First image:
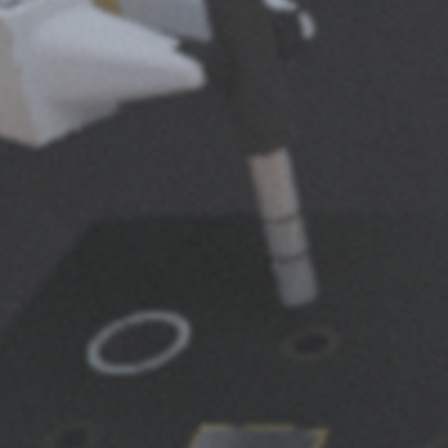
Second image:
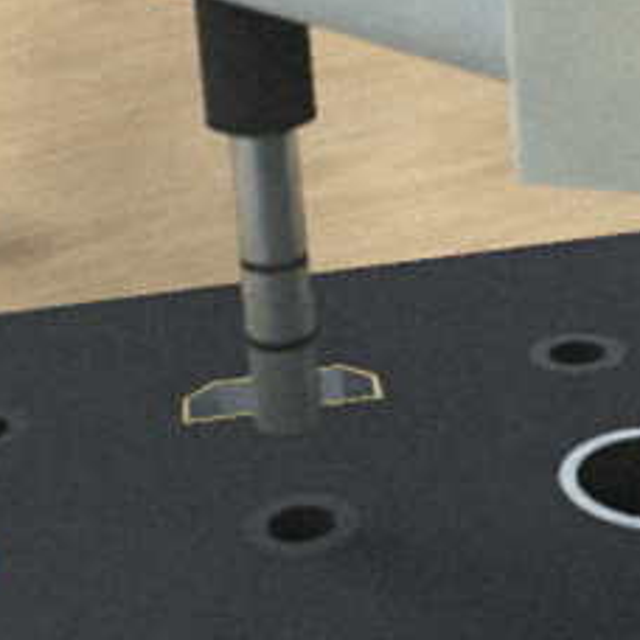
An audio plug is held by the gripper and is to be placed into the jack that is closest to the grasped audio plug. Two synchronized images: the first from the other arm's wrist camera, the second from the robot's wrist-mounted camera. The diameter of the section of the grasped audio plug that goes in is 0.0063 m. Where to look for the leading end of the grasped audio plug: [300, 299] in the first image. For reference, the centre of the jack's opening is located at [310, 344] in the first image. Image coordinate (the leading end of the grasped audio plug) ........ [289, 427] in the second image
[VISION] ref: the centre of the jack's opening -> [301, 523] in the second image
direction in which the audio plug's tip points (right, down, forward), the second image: [0.09, 0.98, 0.17]
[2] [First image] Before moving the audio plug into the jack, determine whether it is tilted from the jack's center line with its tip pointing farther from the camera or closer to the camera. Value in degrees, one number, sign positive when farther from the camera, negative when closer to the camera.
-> -3
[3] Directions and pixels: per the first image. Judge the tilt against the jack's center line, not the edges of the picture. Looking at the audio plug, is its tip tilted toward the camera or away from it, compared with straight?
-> toward
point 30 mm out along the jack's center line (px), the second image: [264, 217]
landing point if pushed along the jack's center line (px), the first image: [310, 344]
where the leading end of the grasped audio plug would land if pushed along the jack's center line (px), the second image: [301, 523]
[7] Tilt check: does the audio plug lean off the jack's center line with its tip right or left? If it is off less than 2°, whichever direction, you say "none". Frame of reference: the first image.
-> none
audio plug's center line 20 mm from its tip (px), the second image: [271, 224]
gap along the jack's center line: 9.6 mm
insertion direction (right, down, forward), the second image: [0.12, 0.99, 0.12]
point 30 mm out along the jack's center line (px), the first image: [277, 197]
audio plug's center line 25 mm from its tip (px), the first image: [271, 170]
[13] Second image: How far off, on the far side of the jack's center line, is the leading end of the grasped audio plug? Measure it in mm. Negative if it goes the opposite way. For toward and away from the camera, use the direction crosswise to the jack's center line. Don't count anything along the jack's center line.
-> 0.0
